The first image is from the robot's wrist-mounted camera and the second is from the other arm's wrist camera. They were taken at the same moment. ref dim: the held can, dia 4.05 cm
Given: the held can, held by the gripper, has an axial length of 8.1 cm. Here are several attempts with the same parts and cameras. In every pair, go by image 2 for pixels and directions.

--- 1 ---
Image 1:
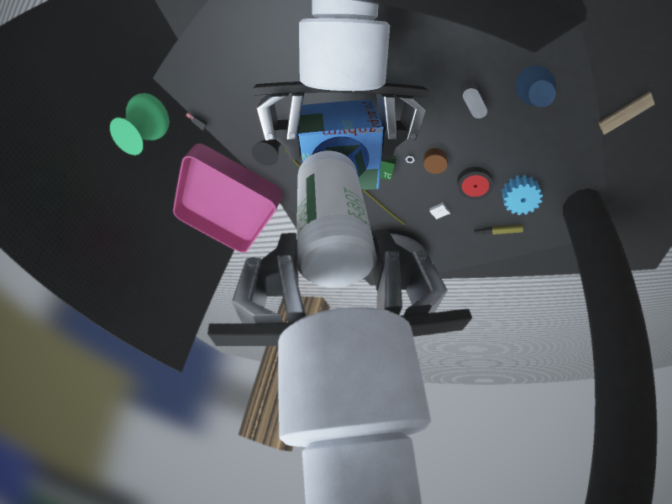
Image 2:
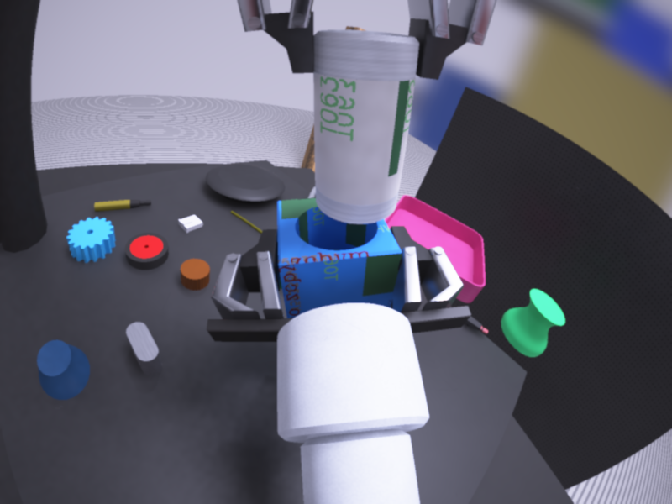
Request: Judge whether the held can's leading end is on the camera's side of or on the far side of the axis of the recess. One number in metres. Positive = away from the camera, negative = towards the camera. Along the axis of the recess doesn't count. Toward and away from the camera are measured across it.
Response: 0.0039
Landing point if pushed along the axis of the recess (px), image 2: [354, 221]
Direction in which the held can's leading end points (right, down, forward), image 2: [-0.02, 0.71, 0.70]

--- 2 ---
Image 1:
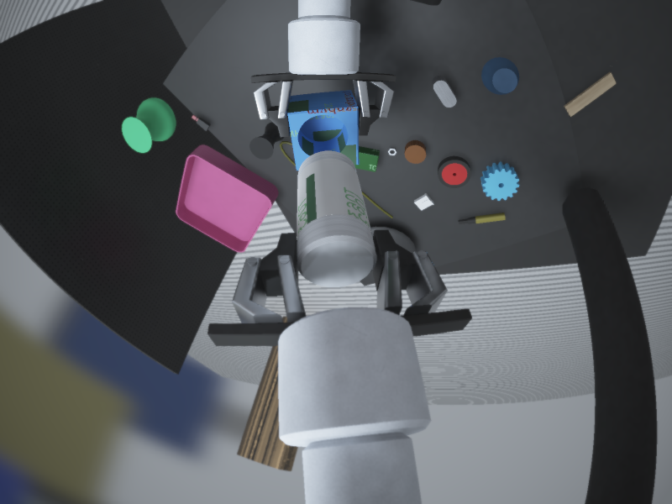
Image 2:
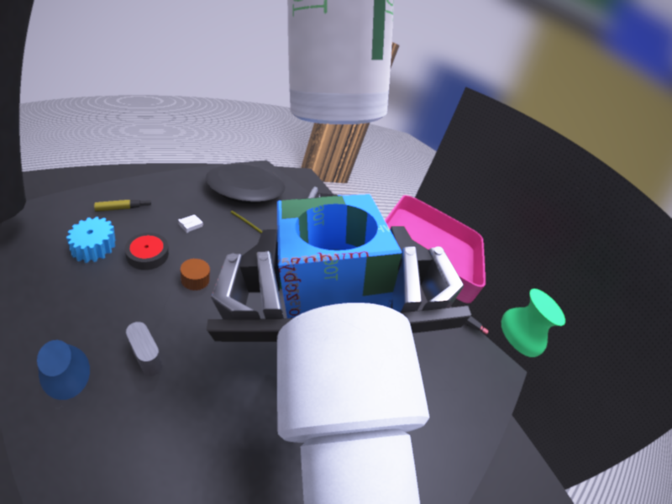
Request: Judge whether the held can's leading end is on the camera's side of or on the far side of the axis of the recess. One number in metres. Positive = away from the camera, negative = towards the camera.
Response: 0.0000
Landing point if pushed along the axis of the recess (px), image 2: [336, 224]
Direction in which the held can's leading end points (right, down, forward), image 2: [-0.01, 0.77, 0.63]
